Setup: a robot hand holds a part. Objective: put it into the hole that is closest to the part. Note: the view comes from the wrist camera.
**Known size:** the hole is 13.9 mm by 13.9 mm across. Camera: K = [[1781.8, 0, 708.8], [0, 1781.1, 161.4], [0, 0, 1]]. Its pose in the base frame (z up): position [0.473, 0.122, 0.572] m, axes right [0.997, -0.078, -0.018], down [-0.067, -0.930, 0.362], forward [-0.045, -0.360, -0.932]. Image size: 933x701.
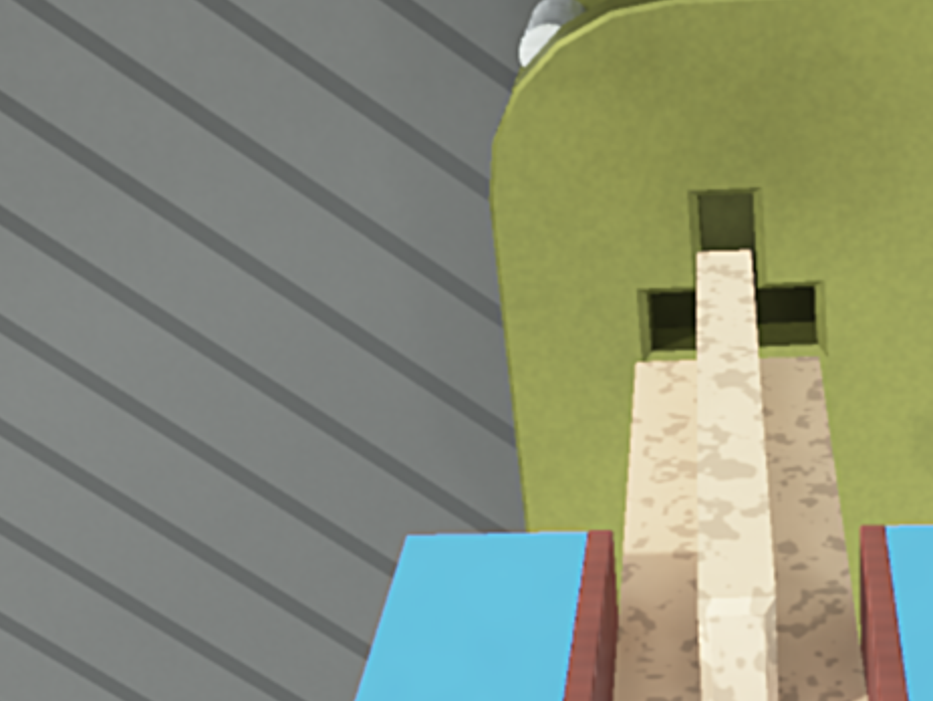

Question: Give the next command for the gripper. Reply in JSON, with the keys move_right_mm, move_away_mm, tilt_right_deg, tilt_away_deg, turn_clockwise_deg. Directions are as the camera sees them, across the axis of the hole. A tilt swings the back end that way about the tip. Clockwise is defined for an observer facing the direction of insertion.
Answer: {"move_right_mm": 0.2, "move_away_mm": 3.3, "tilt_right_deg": -1, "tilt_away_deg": 1, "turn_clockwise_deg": -1}
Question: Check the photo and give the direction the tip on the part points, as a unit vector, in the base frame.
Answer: [-0.03, -0.01, -1.00]
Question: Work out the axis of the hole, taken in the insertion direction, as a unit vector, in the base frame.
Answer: [0.00, 0.00, -1.00]
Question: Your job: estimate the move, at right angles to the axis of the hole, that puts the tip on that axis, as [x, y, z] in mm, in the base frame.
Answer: [-0.1, -3.3, 0.0]
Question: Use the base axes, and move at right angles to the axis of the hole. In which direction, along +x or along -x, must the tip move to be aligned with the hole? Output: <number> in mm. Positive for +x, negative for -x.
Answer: -0.1
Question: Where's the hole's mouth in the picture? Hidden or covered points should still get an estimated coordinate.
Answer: (729, 276)
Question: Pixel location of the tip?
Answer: (726, 332)
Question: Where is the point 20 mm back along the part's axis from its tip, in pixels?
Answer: (731, 474)
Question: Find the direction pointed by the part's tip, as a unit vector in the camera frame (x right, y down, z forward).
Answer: [-0.01, -0.35, 0.94]
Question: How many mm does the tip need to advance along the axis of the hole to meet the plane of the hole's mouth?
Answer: 16.7 mm
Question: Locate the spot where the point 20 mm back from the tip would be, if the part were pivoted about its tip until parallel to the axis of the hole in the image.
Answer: (723, 478)
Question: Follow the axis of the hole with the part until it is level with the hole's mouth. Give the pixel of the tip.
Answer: (728, 239)
